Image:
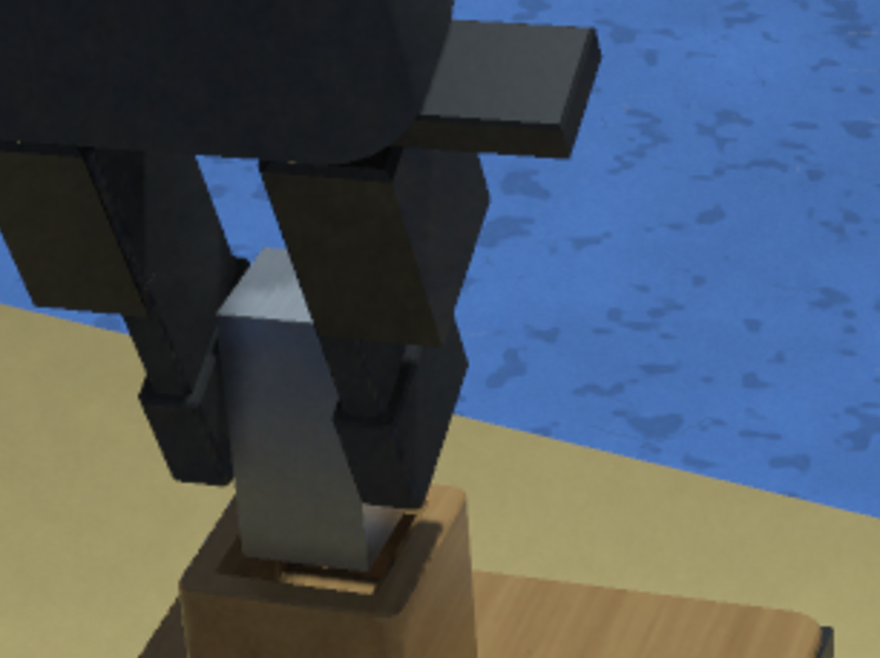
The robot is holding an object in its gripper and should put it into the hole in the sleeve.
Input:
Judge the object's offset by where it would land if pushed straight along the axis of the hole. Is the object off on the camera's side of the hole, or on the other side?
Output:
the camera's side
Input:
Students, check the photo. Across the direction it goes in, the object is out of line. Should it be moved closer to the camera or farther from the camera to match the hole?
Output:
Farther
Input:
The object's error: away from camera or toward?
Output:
Toward the camera.
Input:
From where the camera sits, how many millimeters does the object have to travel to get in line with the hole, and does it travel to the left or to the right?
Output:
0.7 mm, to the left
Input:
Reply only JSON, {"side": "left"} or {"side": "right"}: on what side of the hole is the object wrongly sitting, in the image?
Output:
{"side": "right"}
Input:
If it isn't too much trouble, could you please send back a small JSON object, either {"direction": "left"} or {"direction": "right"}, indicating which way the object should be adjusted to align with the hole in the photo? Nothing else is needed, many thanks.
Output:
{"direction": "left"}
